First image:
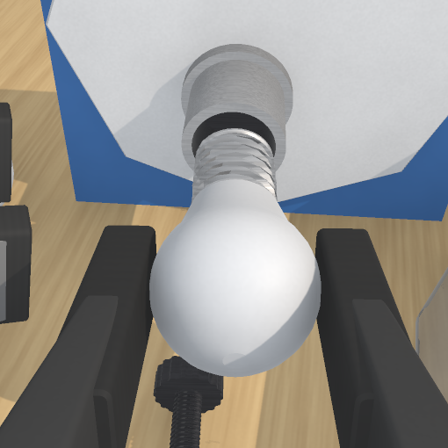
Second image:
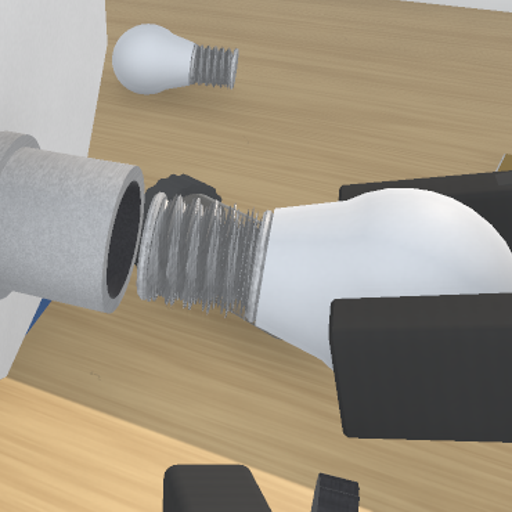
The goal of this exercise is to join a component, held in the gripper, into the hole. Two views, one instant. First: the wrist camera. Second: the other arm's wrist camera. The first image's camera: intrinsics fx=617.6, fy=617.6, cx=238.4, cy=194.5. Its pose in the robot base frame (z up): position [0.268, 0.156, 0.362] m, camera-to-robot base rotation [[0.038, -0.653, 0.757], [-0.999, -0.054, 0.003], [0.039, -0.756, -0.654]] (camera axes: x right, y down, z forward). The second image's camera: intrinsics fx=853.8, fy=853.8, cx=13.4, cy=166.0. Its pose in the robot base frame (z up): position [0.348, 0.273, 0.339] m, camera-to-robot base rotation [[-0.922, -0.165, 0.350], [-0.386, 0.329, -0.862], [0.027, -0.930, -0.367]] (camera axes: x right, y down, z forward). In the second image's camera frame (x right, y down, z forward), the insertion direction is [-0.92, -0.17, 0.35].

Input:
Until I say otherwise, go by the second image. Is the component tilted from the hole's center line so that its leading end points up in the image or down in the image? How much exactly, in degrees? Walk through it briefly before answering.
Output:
Leading end at (148, 244)
30 mm back along its center line: (361, 284)
If it were straight, that would be at (361, 287)
The difference has a component of 3.2 px up in the image
At about 7.23 px/mm, that's 3.2 / 7.23 = 0.4 mm
Its tail end leans asin(0.4 / 30) = 1° that way, so its leading end points down in the image
So: down, 1°
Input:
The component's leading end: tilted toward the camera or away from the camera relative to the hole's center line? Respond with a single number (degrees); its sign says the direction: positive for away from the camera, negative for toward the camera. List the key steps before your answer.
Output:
If it were straight, the component would be seen about 79° from end-on
It's seen about 82° from end-on
Its tail end leans 82 - 79 = 3° away from the camera, so its leading end points toward the camera
So: -3
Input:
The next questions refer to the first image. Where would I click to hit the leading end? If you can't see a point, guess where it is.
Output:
(234, 158)
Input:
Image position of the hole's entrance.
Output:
(233, 147)
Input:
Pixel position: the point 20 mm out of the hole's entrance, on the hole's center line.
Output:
(229, 209)
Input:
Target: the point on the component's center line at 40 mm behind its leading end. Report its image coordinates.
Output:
(235, 310)
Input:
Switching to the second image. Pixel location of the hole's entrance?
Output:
(124, 239)
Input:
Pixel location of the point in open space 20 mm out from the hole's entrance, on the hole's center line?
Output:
(259, 266)
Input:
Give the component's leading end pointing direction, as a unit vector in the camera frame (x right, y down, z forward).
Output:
[-0.94, -0.16, 0.31]
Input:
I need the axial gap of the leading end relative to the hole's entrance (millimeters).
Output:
3.6 mm
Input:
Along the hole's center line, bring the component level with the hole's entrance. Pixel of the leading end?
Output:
(125, 240)
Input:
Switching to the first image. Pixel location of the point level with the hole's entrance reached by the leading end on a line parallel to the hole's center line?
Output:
(235, 148)
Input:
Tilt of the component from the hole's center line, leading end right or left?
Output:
left
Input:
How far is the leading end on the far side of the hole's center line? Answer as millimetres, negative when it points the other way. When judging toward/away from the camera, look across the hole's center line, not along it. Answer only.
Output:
0.2
